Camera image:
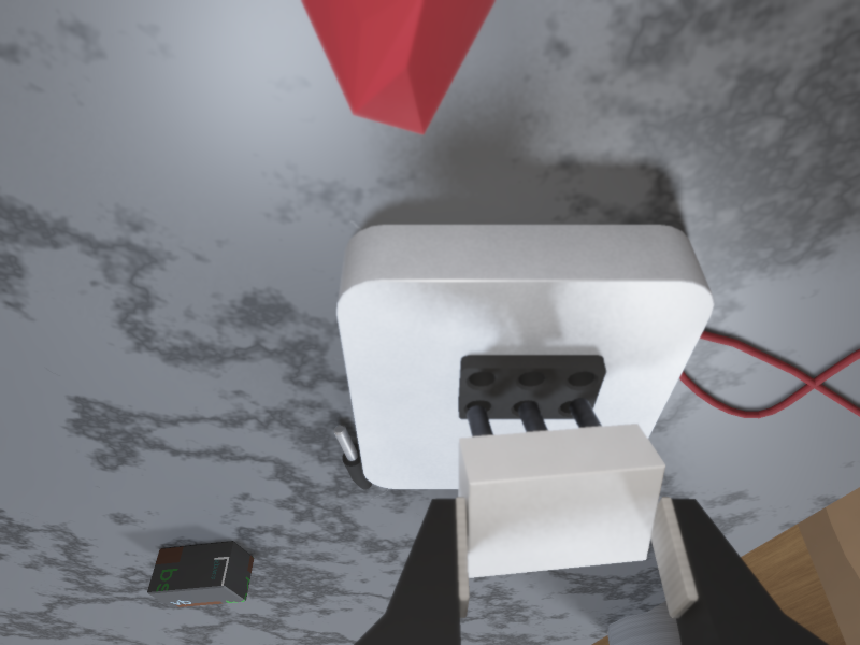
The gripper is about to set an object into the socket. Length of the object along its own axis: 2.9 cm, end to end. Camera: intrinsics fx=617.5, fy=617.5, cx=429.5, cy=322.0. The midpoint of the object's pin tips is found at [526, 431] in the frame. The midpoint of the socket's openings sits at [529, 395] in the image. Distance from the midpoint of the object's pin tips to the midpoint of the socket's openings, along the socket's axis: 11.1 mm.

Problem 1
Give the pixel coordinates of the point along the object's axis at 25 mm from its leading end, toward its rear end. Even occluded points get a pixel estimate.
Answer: [557, 508]
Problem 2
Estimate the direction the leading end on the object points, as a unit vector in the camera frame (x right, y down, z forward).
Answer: [-0.10, -0.46, 0.88]
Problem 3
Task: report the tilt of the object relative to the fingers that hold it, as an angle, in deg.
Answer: 22 deg
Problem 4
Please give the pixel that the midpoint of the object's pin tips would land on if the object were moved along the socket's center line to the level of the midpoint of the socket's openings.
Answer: [522, 392]
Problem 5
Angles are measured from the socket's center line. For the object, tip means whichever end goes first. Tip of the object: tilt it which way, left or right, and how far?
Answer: 10° to the right
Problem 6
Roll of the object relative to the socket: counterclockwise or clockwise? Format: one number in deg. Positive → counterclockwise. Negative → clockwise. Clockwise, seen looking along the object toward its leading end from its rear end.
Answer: 0
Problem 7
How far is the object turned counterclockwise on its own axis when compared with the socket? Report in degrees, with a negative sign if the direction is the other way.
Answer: 0
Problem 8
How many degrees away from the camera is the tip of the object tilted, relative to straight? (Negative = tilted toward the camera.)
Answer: 19°
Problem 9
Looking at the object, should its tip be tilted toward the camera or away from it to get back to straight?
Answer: toward
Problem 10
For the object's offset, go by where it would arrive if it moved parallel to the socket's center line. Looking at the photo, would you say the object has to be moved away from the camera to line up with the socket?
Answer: Yes
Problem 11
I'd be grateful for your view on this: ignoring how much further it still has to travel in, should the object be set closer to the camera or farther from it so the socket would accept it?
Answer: farther
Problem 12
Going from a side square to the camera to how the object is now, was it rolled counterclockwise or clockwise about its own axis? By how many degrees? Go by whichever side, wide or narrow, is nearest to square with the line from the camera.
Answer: clockwise, 20 deg
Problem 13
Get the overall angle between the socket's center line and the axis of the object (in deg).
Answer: 22 deg
